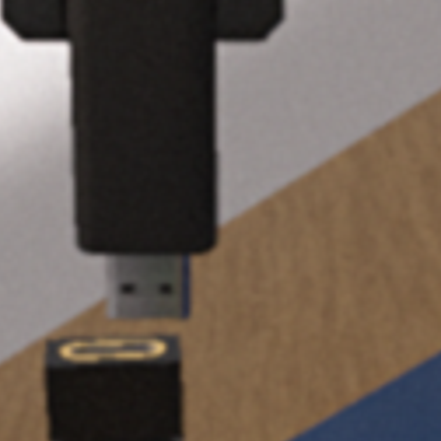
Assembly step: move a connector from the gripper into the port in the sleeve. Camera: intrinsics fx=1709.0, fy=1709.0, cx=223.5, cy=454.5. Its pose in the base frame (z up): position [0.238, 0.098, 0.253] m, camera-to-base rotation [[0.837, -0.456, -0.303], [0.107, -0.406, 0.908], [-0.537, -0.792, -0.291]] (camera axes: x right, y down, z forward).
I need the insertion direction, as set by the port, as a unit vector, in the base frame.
[-0.52, 0.00, -0.85]
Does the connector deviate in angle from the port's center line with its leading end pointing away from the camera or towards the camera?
Towards
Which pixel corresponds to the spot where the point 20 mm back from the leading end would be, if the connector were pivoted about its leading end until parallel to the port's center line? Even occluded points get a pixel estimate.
x=140, y=116
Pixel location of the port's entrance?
x=113, y=349
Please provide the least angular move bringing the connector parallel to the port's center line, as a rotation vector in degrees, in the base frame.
[5, 0, -3]
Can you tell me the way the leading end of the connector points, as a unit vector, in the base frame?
[-0.52, -0.10, -0.85]
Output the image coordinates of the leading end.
x=148, y=318
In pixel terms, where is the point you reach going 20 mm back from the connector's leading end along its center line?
x=144, y=112
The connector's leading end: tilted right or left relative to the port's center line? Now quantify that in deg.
1° left
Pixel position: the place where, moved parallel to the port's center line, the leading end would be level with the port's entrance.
x=149, y=343
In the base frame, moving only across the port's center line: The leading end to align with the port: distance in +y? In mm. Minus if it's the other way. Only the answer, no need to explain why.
-2.0
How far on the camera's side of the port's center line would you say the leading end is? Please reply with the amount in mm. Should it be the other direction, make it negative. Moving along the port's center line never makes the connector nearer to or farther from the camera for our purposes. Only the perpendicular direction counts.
-1.4
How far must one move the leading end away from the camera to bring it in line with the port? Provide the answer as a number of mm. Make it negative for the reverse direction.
-1.4
